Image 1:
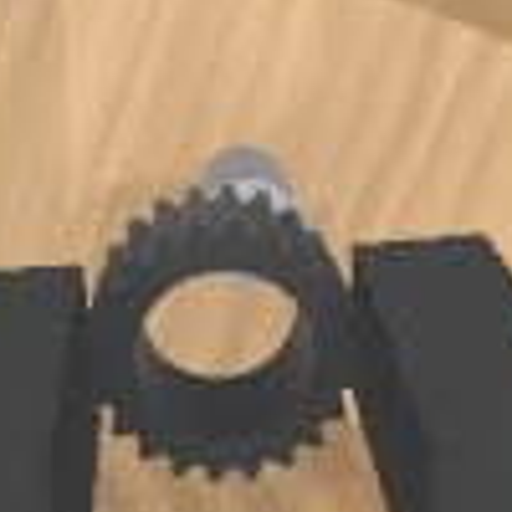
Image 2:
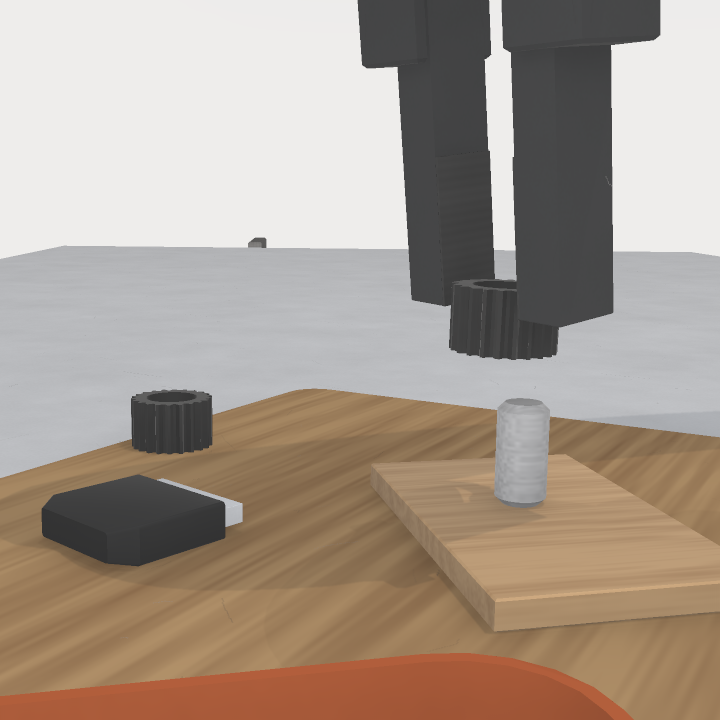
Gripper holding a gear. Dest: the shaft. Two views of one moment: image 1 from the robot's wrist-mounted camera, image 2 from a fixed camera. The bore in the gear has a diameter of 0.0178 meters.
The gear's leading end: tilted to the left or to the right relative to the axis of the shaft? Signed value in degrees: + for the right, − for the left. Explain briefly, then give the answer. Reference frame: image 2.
Leading end at [502, 349]
10 mm back along its center line: [504, 312]
If it were straight, that would be at [504, 312]
The difference has a component of 0.8 px to the right
At about 3.87 px/mm, that's 0.8 / 3.87 = 0.2 mm
Its rear end leans asin(0.2 / 10) = 1° that way, so its leading end points to the left
So: -1

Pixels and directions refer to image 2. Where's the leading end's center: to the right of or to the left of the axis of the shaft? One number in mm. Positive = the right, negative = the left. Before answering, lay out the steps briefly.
Leading end at [502, 349], shaft at [523, 401]
Gap along the axis ≈ 13.7 mm
Pushed straight on, it lands at [500, 400]
Its miss has a component of 23.2 px to the left
Scale that way ≈ 3.83 px/mm
Offset = 23.2 / 3.83 = 6.1 mm
So: -6.1

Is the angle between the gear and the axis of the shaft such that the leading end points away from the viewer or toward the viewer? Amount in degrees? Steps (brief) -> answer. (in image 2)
If it were straight, the gear would be seen about 81° from end-on
It's seen about 80° from end-on
Its rear end leans 81 - 80 = 1° toward the viewer, so its leading end points away from the viewer
So: Away, 1°
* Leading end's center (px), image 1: [218, 304]
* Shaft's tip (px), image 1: [249, 236]
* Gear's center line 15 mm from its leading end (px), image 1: [224, 349]
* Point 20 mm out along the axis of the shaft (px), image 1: [256, 282]
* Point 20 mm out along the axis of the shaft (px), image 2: [527, 326]
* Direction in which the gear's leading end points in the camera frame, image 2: [-0.03, 0.98, 0.19]
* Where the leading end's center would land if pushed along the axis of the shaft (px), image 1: [217, 271]

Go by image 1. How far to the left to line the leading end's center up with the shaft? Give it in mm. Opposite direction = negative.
-4.4

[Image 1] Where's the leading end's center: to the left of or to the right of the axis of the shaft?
Left
